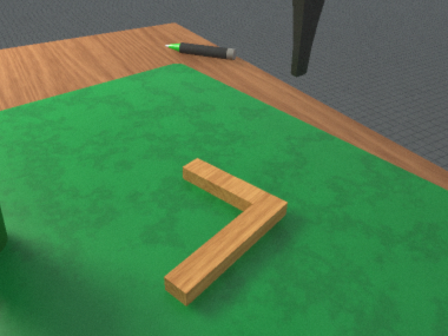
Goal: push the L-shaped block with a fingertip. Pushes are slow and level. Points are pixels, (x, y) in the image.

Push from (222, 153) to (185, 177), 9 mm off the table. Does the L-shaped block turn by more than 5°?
Yes
